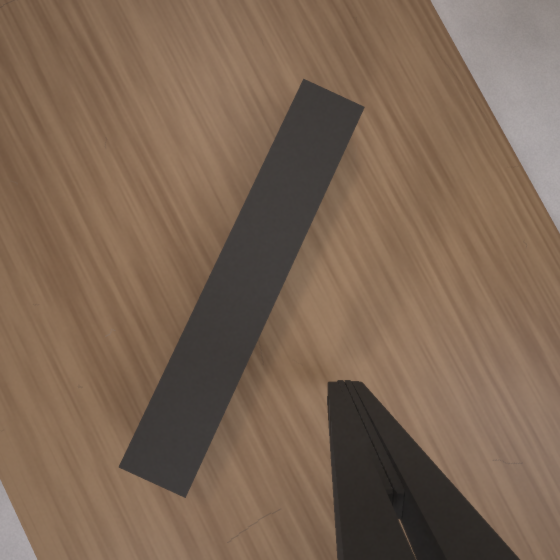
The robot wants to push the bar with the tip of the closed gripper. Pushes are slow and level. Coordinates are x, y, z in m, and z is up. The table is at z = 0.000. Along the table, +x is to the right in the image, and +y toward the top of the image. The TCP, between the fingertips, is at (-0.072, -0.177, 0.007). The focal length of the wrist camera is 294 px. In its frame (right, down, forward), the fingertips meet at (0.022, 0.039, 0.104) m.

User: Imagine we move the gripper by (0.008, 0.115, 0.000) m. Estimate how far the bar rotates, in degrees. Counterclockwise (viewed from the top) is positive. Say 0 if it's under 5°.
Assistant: 0

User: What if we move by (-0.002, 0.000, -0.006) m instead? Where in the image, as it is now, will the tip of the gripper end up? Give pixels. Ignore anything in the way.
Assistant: (334, 383)

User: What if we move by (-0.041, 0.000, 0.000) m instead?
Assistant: (226, 389)
